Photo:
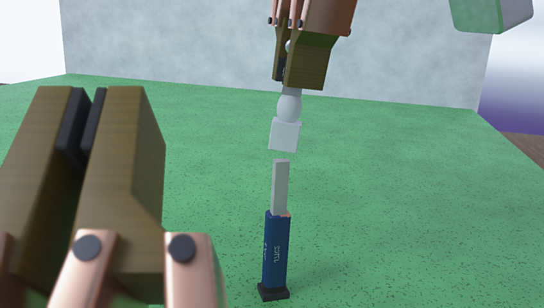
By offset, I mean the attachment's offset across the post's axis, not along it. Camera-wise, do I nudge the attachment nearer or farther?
nearer
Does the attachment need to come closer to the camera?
Yes.
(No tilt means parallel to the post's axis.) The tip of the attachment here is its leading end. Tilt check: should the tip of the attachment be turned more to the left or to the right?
right
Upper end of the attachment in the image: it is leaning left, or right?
right
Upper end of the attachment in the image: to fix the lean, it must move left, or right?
left
